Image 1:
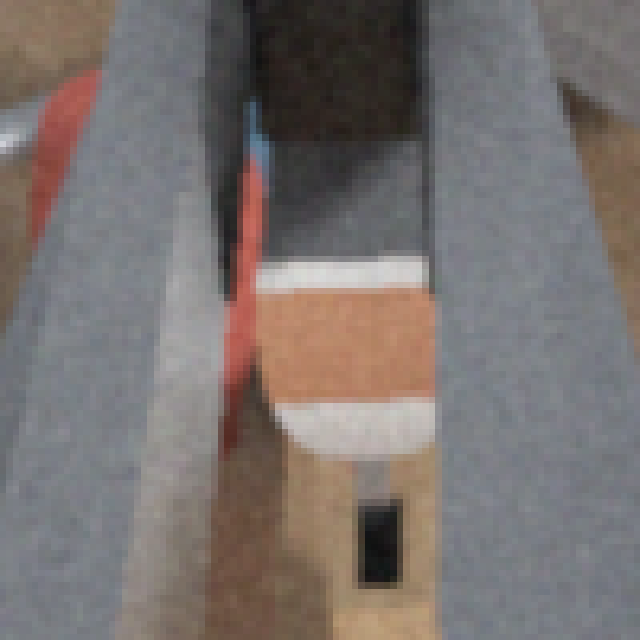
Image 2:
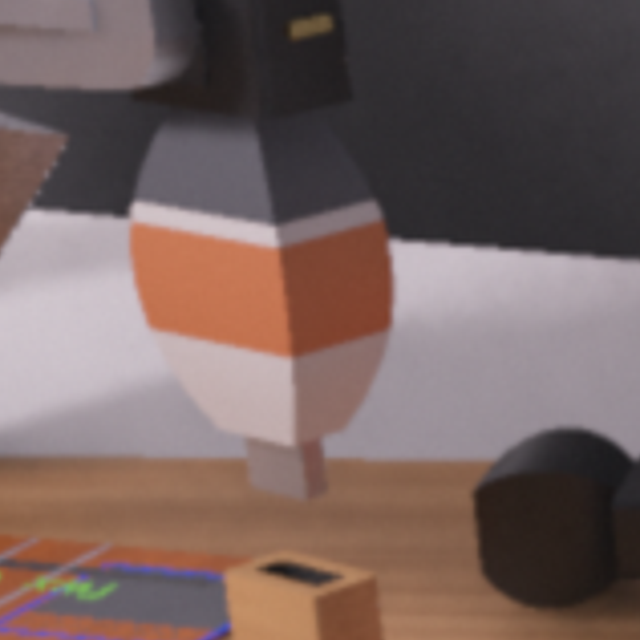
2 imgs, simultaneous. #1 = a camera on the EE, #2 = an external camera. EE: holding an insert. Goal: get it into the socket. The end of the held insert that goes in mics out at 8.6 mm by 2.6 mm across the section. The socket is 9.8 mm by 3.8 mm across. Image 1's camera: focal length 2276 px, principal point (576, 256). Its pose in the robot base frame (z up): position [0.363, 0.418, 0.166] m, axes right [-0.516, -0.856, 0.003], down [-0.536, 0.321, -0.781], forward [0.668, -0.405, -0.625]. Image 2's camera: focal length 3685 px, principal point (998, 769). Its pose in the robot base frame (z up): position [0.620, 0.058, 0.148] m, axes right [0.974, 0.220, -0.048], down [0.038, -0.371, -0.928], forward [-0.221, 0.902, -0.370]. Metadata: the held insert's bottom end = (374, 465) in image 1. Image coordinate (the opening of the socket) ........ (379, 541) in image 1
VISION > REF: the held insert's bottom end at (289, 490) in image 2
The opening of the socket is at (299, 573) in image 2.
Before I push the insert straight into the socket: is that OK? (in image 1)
Yes. It's lined up and straight, so push it straight in.

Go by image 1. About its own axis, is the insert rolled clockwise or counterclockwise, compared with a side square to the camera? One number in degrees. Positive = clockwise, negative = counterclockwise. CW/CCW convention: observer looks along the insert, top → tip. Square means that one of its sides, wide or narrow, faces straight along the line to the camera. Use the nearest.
3
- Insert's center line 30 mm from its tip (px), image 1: (351, 141)
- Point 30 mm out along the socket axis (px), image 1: (357, 238)
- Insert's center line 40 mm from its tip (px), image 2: (237, 68)
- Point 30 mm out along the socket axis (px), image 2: (261, 265)
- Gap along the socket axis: 8.2 mm
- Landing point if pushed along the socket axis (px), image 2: (299, 573)
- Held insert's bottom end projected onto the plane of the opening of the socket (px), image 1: (379, 541)

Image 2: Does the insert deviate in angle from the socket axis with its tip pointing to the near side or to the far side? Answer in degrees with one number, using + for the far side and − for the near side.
0
